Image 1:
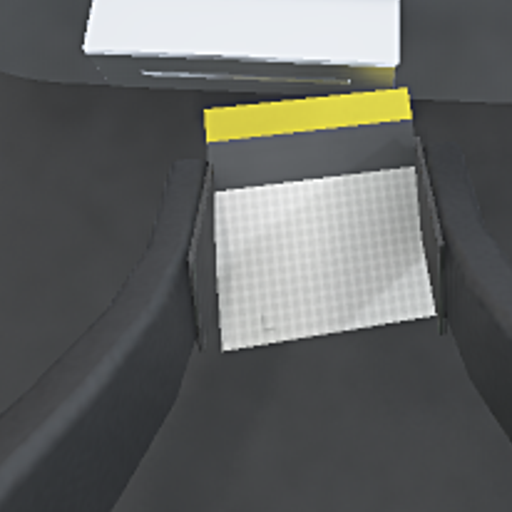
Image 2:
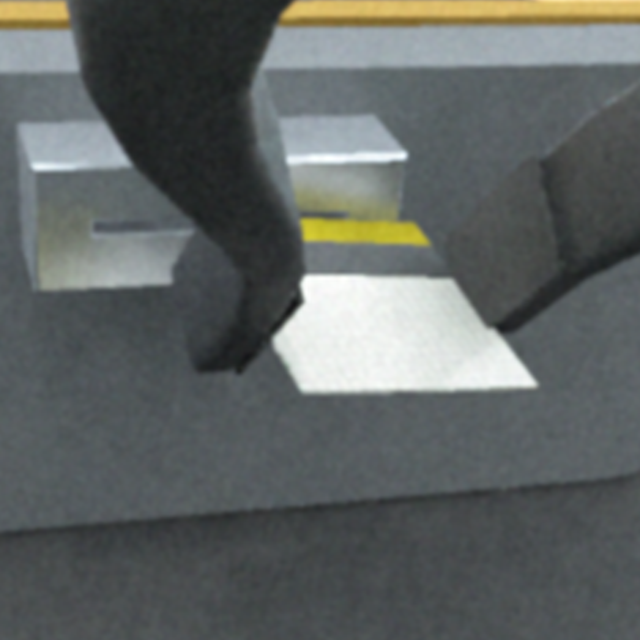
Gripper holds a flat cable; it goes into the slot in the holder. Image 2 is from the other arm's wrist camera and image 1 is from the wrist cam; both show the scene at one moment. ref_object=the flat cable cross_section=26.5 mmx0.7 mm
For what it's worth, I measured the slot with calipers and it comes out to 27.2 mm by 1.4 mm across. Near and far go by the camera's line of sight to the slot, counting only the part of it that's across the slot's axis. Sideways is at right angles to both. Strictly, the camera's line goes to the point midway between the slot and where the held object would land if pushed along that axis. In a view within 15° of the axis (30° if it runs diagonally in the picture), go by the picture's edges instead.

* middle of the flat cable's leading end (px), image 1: [308, 98]
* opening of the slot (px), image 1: [245, 77]
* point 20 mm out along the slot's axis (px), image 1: [227, 236]
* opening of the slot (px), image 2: [222, 224]
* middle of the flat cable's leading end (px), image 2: [308, 221]
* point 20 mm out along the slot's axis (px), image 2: [267, 308]
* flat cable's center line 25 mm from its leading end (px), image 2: [413, 371]
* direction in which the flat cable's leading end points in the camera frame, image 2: [-0.40, -0.72, 0.57]
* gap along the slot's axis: 2.9 mm
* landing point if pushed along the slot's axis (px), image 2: [301, 210]
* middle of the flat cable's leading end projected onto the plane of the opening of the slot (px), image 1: [309, 77]
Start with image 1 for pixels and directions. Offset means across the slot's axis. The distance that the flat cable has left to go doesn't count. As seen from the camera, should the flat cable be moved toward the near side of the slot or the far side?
far
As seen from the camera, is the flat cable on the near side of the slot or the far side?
near
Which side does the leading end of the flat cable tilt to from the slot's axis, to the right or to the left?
left
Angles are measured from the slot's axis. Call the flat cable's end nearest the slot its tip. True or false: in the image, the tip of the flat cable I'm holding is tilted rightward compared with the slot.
False
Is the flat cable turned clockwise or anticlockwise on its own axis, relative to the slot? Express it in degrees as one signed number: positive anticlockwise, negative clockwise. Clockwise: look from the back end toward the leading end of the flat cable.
-11
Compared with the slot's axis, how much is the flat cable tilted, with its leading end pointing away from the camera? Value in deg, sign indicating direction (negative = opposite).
-11
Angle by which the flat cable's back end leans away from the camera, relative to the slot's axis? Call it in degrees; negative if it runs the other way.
+11
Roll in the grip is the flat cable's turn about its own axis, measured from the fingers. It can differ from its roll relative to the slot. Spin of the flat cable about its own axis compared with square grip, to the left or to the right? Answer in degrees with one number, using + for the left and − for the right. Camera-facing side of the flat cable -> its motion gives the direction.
-11
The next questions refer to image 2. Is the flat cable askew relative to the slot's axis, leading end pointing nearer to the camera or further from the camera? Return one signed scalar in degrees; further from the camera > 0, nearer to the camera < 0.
-15
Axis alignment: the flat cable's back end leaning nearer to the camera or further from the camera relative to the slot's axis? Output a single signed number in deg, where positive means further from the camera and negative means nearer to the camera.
+15
